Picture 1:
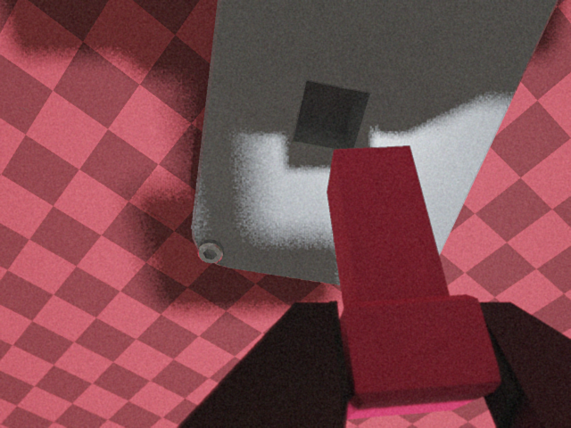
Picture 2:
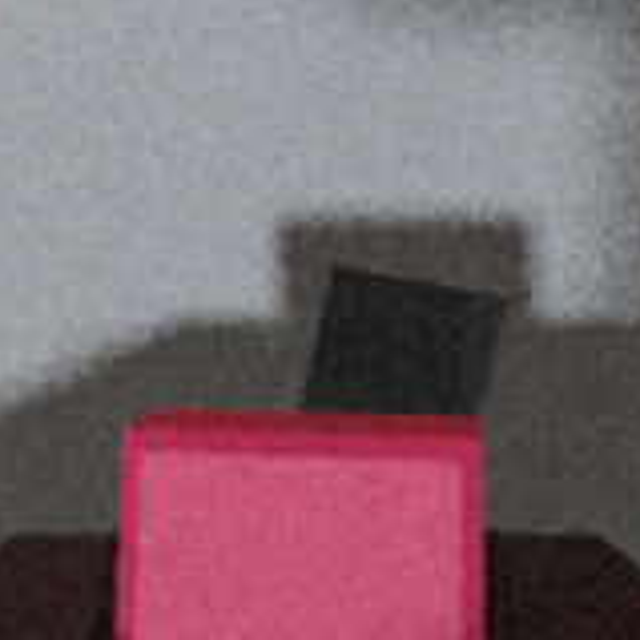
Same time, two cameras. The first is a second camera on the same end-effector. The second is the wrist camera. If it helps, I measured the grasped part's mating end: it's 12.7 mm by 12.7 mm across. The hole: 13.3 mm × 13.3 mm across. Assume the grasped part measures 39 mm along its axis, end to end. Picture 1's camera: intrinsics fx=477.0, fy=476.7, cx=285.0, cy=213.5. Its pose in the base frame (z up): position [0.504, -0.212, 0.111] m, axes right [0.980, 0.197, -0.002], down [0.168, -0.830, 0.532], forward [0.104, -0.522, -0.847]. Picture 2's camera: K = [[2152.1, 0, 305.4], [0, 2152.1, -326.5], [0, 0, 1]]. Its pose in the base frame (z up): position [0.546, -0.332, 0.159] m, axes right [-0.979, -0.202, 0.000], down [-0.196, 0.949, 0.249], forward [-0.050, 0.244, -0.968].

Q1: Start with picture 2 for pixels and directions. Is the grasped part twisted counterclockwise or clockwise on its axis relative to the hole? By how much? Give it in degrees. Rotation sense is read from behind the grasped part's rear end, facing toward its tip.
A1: 12° counterclockwise

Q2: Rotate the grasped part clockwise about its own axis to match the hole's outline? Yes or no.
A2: yes

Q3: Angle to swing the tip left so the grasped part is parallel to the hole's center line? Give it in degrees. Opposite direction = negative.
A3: 3

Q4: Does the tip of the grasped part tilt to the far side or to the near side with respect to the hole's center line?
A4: far side

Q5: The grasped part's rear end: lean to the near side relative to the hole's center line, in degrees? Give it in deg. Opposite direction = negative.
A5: 28

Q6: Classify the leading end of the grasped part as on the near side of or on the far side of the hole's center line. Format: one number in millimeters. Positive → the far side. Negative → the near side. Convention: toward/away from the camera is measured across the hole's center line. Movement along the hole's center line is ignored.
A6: -1.7

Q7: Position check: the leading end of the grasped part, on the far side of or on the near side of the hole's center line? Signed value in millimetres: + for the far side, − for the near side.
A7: -1.7

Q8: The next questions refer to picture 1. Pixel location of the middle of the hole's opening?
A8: (330,118)

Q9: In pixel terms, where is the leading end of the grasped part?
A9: (365,168)

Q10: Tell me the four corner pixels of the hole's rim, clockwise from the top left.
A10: (306,81), (370,94), (352,152), (293,141)

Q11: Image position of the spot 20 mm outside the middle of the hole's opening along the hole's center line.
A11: (339,160)

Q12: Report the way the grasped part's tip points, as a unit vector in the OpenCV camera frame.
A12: [-0.08, -0.87, 0.49]

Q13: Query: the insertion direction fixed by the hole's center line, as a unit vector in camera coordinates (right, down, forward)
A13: [0.00, -0.53, 0.85]

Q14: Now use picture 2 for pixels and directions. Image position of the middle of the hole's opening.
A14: (402,361)

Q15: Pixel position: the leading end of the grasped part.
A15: (346,514)

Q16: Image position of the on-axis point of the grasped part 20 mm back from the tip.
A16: (325,564)

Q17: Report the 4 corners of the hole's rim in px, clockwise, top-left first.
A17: (333,267), (508,299), (469,453), (297,422)

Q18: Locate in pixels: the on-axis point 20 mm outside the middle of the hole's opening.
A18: (415,531)

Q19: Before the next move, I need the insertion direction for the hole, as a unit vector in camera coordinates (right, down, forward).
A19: [0.00, -0.25, 0.97]

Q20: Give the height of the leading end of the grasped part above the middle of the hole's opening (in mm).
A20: 20.2

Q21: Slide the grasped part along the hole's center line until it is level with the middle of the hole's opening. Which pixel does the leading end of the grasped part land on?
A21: (341,344)

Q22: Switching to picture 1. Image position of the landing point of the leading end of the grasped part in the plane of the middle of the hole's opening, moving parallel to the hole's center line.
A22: (351,125)
